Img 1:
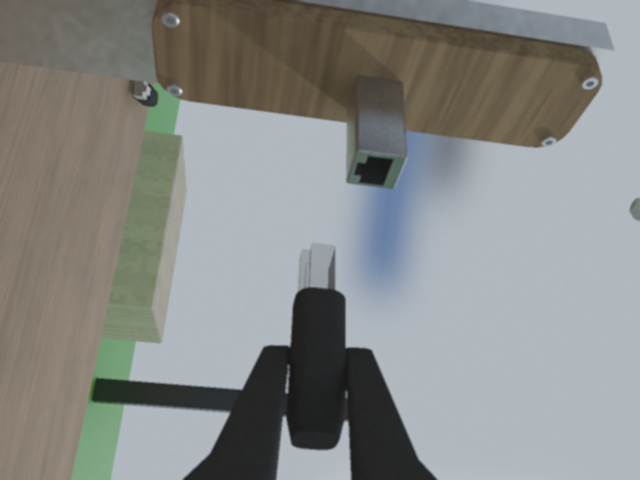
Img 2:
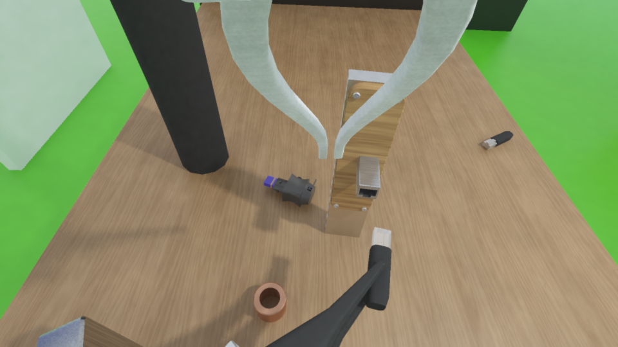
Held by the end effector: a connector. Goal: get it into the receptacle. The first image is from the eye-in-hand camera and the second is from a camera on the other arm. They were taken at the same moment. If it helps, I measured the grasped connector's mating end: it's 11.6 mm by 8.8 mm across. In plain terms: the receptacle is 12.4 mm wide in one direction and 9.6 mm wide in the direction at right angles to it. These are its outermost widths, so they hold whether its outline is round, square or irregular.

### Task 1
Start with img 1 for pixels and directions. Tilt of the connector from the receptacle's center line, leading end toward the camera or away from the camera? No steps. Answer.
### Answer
away
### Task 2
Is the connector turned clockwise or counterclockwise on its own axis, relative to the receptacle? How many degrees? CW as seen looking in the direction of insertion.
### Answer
clockwise, 0.9°
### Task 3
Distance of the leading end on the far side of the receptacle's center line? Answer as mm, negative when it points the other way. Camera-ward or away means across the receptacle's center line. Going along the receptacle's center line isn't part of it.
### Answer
+9.4
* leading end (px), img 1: [320, 255]
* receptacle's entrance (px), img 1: [375, 171]
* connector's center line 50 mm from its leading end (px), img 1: [315, 430]
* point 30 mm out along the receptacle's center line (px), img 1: [377, 262]
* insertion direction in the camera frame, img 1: [0.03, -0.84, 0.54]
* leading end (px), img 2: [381, 231]
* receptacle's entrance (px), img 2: [367, 192]
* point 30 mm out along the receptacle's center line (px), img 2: [368, 228]
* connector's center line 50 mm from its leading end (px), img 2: [376, 302]
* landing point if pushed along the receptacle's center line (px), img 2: [380, 205]
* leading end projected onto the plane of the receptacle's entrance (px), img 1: [322, 190]
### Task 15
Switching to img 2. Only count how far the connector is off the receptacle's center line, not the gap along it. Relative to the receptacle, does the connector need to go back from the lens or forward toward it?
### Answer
Forward toward the lens, 15.7 mm.
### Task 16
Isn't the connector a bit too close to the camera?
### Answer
No
